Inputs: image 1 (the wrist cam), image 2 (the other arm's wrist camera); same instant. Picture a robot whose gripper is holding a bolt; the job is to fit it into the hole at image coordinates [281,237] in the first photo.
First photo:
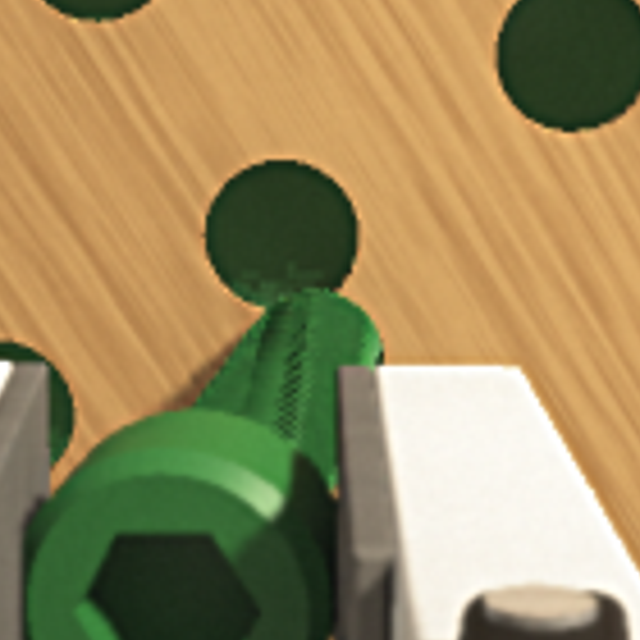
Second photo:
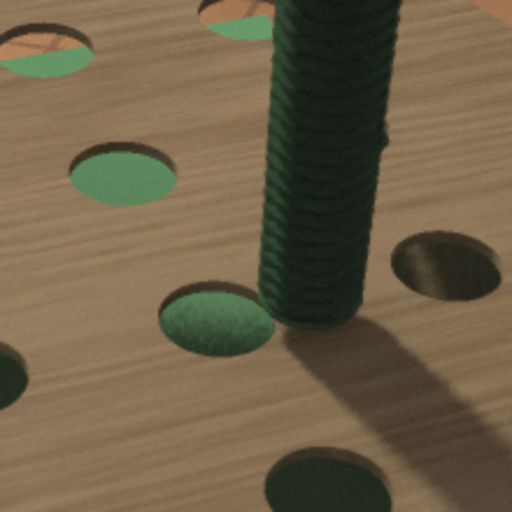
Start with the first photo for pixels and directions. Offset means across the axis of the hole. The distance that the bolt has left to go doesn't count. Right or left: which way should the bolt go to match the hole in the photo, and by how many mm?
Left, 2.9 mm
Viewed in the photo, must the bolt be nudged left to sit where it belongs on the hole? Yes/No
Yes
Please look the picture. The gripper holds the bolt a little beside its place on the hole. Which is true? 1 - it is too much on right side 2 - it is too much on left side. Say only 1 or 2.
1
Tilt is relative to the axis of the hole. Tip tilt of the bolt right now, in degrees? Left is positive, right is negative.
-7°
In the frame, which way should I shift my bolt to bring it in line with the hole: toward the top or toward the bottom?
top
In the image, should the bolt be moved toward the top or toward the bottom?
Top
